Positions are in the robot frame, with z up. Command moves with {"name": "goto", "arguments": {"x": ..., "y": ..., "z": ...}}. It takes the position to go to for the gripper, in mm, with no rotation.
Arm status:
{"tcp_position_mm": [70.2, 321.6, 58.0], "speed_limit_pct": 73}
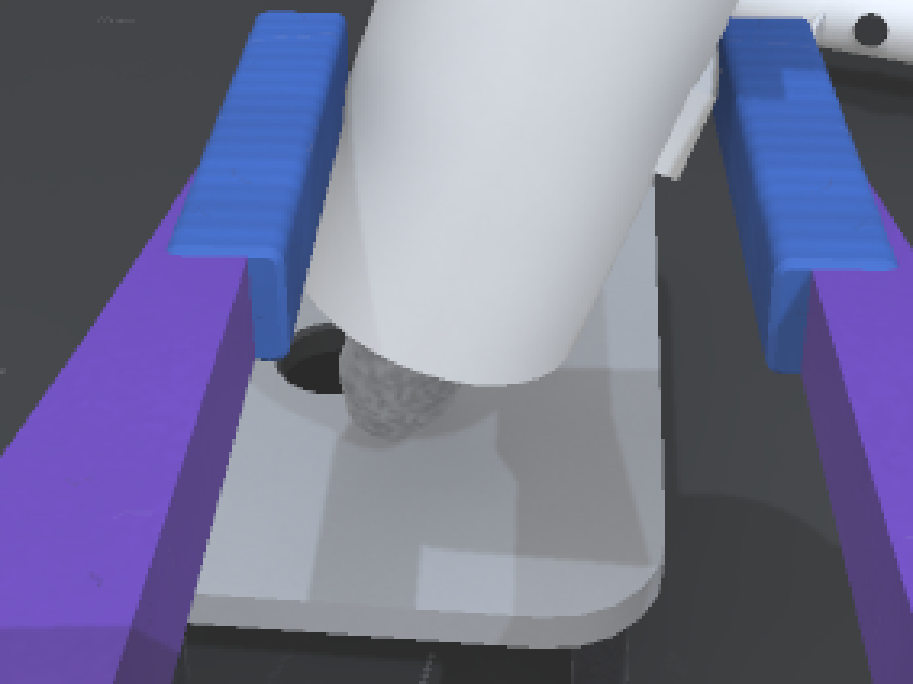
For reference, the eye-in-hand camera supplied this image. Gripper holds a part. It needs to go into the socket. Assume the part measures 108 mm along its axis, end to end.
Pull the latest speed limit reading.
73%
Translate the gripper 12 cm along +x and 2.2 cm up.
{"name": "goto", "arguments": {"x": 190.2, "y": 321.6, "z": 80.0}}
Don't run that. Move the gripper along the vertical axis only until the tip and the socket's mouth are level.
{"name": "goto", "arguments": {"x": 70.2, "y": 321.6, "z": 54.0}}
